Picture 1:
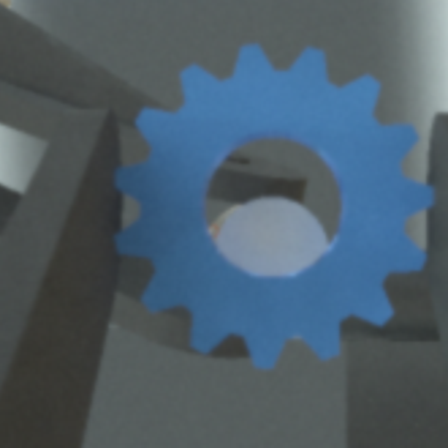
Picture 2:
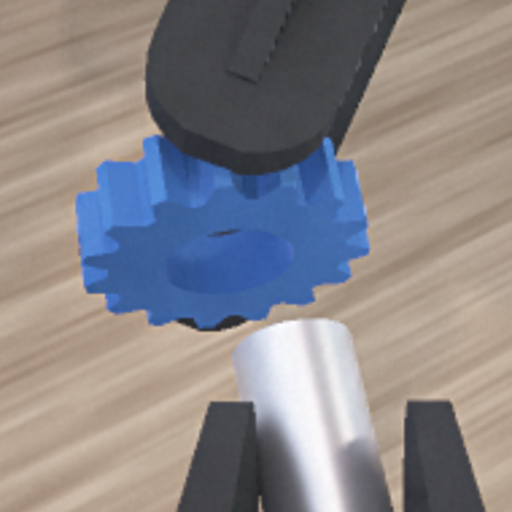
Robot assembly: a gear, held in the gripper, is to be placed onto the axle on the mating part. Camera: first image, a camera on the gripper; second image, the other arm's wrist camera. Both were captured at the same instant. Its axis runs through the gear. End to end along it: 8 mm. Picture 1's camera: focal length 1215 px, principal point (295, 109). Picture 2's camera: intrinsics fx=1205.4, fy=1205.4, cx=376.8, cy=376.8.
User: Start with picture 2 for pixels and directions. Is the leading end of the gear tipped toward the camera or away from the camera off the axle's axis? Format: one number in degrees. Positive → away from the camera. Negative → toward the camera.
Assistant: 1

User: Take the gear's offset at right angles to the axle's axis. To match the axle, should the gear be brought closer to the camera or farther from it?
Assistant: Farther

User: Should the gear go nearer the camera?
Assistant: No

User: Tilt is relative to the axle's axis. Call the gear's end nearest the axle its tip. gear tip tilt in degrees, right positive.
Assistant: -2

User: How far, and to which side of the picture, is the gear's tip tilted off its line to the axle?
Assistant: 2° to the left
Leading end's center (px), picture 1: (273, 206)
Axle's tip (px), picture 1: (271, 255)
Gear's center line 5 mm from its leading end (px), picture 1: (273, 204)
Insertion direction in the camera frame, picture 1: [-0.05, 0.14, 0.99]
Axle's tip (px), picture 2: (291, 347)
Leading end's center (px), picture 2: (229, 263)
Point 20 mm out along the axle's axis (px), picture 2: (257, 191)
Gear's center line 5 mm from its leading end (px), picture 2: (222, 224)
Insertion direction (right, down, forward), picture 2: [0.22, 0.90, -0.38]
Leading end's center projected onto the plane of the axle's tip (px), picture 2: (247, 351)
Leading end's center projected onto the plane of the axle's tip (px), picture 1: (270, 211)

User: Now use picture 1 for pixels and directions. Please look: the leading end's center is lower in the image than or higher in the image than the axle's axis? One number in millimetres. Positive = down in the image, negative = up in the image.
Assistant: -4.9
